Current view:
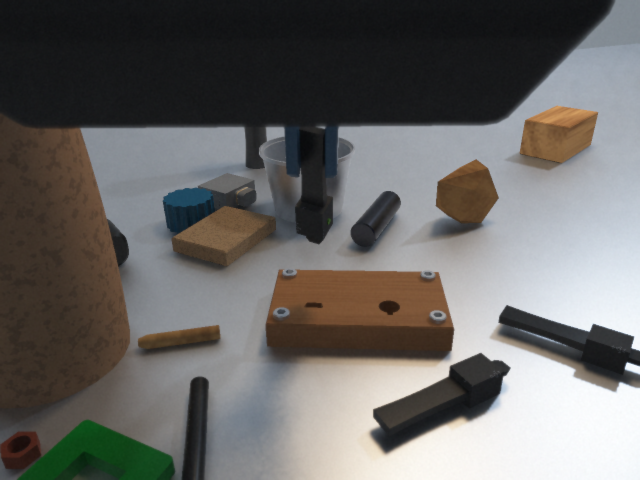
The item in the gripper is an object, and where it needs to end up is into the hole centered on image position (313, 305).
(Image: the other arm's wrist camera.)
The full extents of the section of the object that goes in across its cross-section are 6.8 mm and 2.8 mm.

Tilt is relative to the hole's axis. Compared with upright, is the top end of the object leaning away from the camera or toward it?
toward

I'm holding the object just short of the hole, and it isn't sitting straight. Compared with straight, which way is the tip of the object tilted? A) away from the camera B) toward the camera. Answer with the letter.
A

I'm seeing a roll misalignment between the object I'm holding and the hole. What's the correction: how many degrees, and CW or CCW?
20° CCW

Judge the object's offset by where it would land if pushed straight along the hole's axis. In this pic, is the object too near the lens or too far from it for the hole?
Too far
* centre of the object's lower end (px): (315, 241)
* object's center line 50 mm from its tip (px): (312, 136)
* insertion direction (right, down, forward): [0.02, 0.88, 0.47]
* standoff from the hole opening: 22.7 mm
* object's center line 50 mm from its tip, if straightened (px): (312, 115)
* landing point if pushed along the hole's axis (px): (316, 289)
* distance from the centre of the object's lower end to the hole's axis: 11.0 mm
